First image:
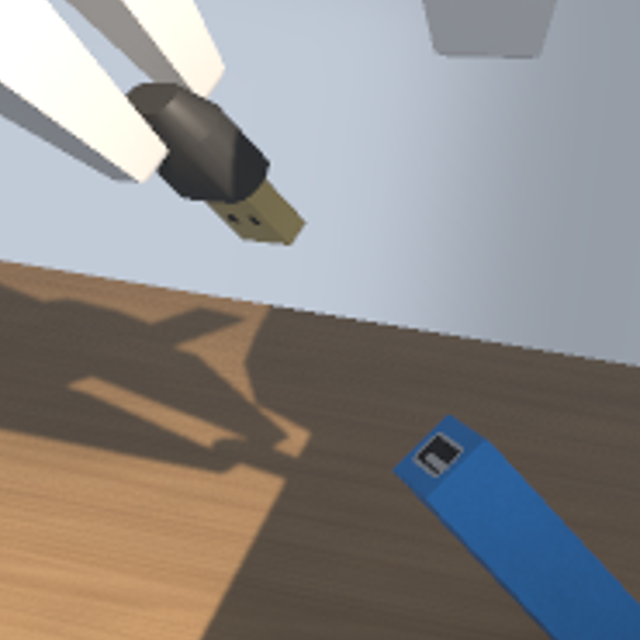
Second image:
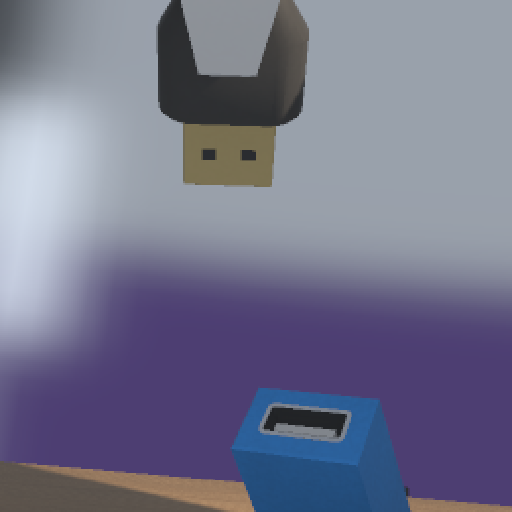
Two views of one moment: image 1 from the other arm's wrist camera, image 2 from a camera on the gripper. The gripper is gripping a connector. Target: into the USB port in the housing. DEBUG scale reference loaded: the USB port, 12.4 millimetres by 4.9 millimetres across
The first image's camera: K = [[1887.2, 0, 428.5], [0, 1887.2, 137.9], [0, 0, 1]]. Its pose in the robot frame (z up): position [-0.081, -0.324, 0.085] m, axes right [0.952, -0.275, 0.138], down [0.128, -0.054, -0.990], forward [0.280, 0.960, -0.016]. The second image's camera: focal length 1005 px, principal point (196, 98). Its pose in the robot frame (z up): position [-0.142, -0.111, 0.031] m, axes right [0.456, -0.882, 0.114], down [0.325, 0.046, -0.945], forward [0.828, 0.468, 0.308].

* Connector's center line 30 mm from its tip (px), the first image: (148, 98)
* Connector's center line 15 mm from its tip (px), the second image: (230, 87)

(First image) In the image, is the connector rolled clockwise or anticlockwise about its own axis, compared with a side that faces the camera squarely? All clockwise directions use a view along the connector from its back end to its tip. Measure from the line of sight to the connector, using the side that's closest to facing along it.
Anticlockwise
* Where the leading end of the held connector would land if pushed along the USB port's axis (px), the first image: (455, 428)
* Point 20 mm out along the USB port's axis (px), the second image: (272, 322)
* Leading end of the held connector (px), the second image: (227, 176)

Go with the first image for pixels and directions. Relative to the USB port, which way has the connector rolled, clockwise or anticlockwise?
Anticlockwise
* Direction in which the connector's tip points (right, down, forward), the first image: [0.55, 0.65, 0.53]

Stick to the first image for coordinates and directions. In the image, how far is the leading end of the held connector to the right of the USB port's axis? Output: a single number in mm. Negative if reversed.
+4.7

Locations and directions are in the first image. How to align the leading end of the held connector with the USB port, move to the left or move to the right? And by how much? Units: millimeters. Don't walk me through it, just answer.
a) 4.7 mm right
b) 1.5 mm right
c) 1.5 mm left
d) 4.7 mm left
d

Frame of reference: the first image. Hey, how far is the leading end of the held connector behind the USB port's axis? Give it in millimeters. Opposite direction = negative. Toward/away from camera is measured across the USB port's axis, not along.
+2.8
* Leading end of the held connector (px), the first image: (274, 231)
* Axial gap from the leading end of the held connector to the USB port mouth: 42.0 mm

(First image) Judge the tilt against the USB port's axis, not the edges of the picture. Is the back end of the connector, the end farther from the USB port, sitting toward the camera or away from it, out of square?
Toward the camera

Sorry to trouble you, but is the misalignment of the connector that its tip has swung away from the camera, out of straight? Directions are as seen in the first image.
Yes
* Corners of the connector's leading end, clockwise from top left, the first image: (257, 217), (307, 222), (291, 246), (241, 240)
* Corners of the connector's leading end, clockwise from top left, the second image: (185, 164), (271, 166), (271, 188), (183, 185)
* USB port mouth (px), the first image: (437, 454)
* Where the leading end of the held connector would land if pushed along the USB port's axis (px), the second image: (299, 396)
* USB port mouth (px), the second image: (304, 422)
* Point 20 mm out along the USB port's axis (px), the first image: (351, 361)

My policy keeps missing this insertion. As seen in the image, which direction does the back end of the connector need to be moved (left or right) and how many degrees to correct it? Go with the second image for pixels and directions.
Left, 15 degrees
